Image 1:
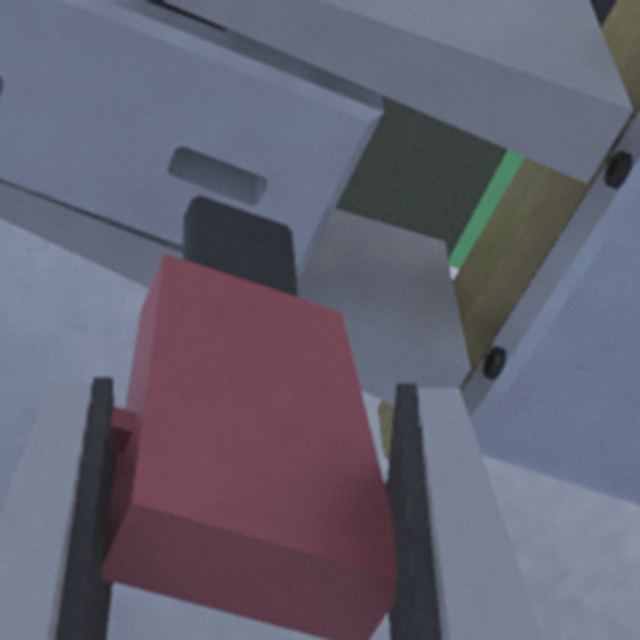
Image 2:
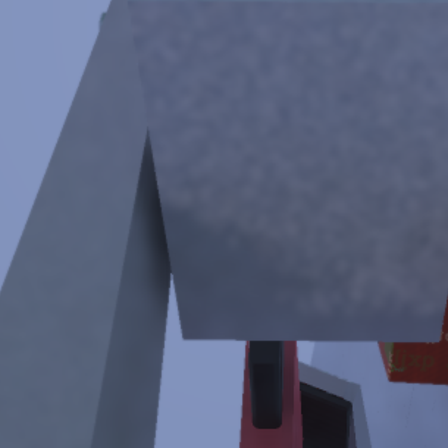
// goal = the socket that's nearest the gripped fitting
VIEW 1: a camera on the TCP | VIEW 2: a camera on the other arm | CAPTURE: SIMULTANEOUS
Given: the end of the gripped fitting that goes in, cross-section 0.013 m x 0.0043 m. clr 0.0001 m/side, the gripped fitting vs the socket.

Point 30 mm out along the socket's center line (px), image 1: (210, 301)
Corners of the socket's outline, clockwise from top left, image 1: (177, 143), (270, 179), (257, 208), (164, 173)
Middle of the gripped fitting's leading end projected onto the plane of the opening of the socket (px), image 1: (241, 124)
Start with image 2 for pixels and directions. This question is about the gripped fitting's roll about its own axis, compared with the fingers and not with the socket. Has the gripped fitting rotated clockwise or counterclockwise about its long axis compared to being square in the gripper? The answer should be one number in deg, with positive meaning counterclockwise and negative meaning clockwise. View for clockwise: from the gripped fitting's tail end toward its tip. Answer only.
-21
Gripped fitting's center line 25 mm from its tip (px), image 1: (243, 350)
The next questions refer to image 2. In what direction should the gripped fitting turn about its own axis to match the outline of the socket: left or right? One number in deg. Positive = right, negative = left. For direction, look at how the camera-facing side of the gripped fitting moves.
0
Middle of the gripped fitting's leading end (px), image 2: (265, 322)
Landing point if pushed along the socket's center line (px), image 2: (260, 220)
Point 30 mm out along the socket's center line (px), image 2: (323, 340)
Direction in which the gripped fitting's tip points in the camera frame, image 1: [-0.01, -0.72, 0.70]
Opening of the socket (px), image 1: (217, 176)
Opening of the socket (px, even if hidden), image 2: (326, 220)
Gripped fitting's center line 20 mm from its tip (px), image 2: (268, 394)
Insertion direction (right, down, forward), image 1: [0.04, -0.70, 0.71]
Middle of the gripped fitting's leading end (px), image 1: (237, 224)
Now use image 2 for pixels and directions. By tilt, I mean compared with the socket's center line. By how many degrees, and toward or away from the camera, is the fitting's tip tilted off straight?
3 degrees, away from the camera.
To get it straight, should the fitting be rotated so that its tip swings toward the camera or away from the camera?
Toward the camera
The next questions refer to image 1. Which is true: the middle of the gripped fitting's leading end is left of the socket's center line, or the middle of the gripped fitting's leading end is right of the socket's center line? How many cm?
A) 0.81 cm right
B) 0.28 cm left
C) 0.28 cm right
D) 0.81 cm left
C
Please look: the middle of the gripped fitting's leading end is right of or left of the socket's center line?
Right
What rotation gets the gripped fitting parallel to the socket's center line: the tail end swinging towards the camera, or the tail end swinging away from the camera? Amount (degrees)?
1 degree towards
